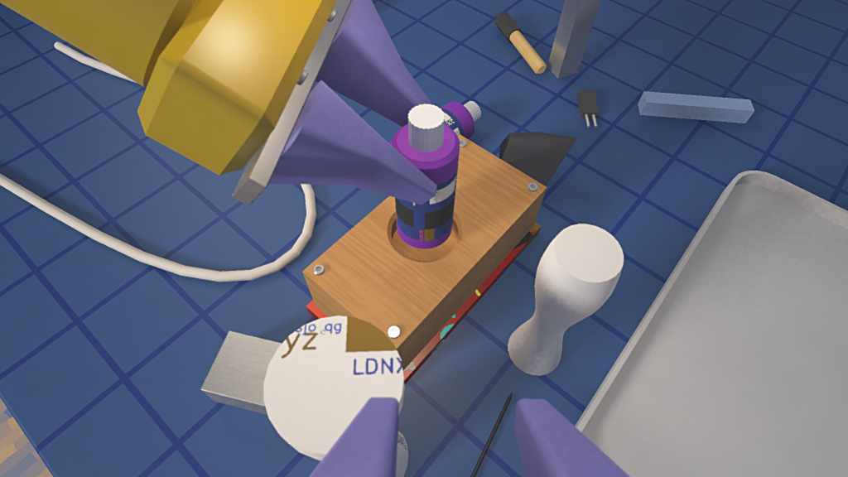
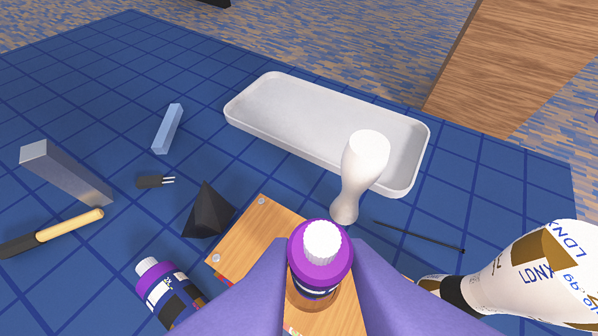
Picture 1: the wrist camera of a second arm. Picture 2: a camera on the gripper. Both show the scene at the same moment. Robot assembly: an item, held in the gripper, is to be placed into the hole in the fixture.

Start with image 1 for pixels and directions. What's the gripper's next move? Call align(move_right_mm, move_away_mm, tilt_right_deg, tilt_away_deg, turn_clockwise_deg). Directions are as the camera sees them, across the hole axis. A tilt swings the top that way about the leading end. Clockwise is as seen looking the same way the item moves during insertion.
align(0.3, 1.8, 0, -1, 0)

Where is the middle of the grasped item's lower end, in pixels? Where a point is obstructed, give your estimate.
(424, 228)

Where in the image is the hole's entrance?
(424, 229)

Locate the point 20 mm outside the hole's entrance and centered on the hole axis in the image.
(425, 205)

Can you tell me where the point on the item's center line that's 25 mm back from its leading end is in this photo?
(425, 195)

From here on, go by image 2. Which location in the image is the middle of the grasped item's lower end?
(314, 275)

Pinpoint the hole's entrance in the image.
(311, 276)

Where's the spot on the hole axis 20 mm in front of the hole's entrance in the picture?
(312, 269)

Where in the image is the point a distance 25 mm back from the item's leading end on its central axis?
(316, 266)

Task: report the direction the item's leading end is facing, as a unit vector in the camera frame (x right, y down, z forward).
[0.00, 0.59, 0.81]

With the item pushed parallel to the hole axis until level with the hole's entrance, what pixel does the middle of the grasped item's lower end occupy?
(314, 276)

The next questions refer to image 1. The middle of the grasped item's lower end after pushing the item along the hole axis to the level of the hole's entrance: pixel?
(424, 232)
